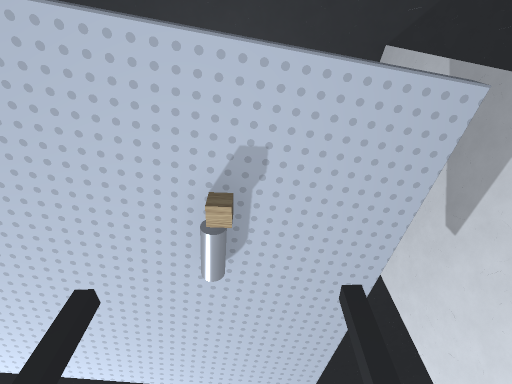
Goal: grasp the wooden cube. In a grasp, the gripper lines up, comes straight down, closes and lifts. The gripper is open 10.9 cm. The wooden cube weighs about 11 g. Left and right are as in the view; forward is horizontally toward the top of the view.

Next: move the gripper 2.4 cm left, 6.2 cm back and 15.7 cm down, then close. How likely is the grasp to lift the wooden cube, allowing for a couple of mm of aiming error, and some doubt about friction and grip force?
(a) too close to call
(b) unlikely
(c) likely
c
